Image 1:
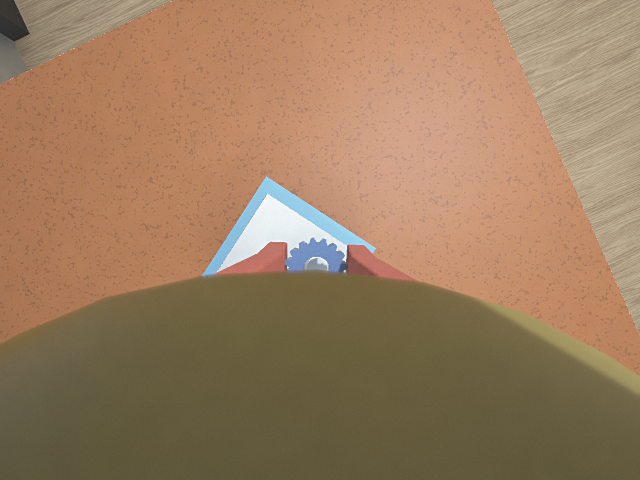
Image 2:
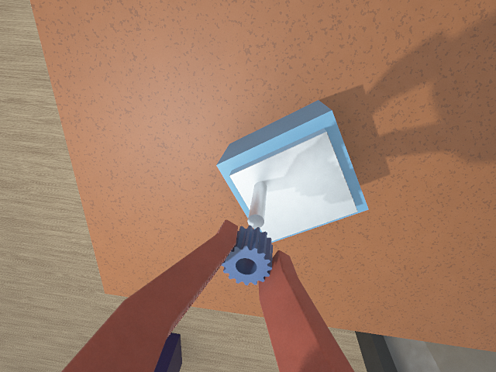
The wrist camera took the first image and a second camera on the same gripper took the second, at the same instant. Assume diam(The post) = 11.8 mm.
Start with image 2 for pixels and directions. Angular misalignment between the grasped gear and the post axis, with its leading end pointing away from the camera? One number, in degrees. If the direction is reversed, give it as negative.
0
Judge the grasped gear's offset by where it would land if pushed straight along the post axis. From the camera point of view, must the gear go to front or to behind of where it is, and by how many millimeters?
To front, 3.3 mm
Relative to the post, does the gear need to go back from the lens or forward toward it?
Forward toward the lens, 3.3 mm.
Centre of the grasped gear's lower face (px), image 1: (316, 265)
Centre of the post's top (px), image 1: (317, 268)
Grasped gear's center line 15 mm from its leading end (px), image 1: (316, 269)
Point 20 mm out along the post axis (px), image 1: (316, 273)
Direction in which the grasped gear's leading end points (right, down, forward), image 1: [-0.01, -0.03, 1.00]
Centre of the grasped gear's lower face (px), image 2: (250, 244)
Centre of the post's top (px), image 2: (255, 221)
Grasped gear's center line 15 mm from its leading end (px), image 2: (247, 260)
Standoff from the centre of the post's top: 21.1 mm
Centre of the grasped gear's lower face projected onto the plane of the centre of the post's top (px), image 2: (253, 225)
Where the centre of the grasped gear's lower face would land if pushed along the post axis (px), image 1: (317, 261)
